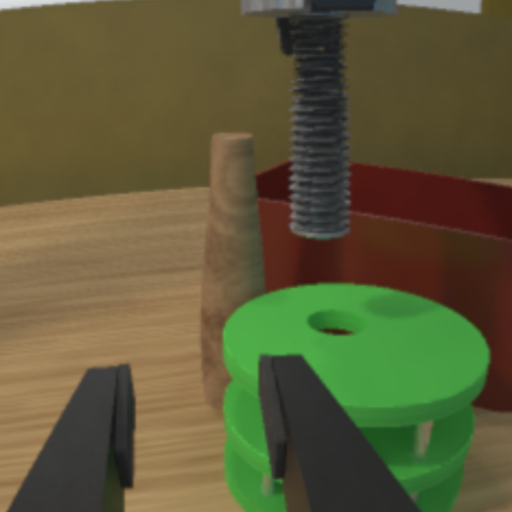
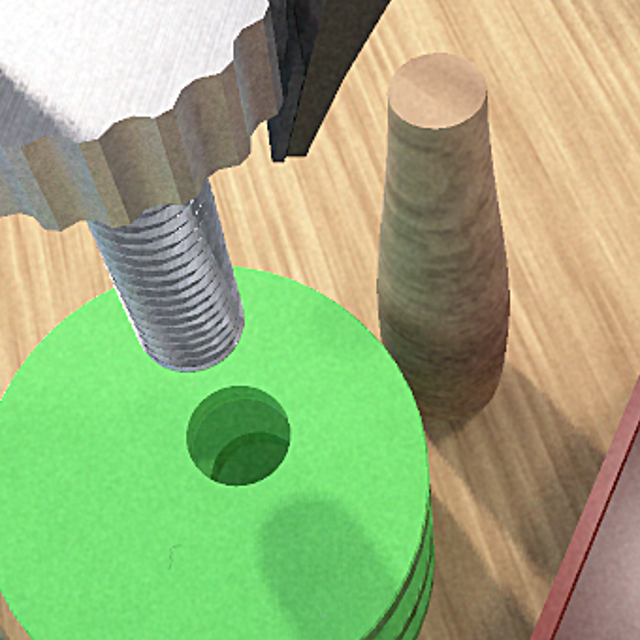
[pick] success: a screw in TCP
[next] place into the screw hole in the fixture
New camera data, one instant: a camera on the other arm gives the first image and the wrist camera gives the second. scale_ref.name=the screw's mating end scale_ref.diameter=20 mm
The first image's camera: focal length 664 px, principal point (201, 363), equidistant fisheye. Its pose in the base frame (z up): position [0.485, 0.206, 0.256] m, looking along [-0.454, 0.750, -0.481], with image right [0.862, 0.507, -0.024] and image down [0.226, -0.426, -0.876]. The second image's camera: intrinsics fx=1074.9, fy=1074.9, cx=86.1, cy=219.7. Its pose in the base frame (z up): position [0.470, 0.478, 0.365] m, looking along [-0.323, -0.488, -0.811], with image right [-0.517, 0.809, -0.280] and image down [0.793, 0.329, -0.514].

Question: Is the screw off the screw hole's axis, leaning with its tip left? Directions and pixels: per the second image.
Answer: yes
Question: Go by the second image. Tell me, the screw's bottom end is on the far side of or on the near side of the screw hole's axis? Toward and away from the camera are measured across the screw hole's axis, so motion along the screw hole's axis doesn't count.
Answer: far side
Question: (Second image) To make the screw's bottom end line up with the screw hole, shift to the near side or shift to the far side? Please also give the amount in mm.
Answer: near side, 8.5 mm
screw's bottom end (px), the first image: (319, 230)
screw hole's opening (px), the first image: (336, 322)
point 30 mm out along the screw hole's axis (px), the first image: (341, 242)
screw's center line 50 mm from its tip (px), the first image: (320, 79)
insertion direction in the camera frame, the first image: [0.02, 0.88, 0.48]
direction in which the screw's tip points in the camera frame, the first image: [0.04, 0.89, 0.44]
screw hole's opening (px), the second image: (237, 434)
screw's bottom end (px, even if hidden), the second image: (191, 325)
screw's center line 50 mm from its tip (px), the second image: (135, 167)
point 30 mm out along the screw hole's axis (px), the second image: (210, 376)
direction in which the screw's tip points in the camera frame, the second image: [0.24, 0.54, 0.81]
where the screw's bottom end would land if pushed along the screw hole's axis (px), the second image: (224, 398)
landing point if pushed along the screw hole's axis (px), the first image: (315, 325)
